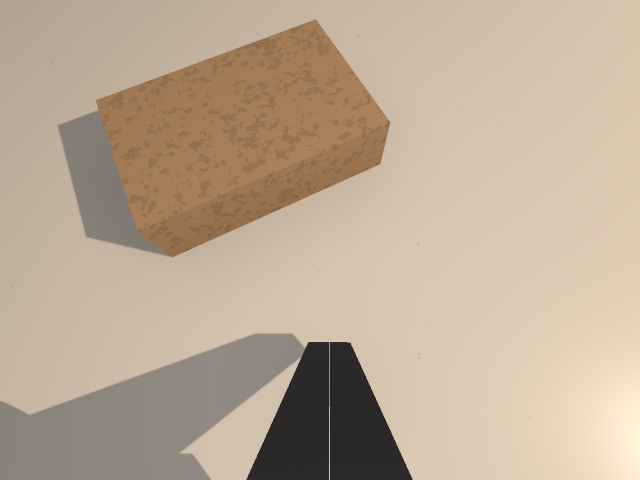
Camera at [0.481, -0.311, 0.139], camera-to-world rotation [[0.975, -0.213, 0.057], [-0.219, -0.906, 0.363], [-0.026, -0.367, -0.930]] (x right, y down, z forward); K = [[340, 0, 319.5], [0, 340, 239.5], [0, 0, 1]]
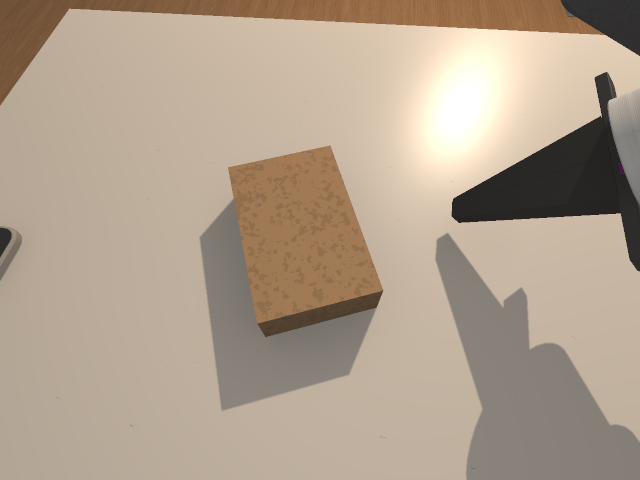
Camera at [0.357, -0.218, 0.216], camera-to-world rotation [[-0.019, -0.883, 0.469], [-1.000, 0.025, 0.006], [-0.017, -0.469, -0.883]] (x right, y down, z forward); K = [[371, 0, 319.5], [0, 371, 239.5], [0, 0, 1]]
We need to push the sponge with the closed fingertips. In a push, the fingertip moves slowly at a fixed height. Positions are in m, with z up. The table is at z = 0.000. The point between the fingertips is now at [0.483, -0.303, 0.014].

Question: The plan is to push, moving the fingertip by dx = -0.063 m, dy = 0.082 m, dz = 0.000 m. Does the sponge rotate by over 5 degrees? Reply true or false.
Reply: true
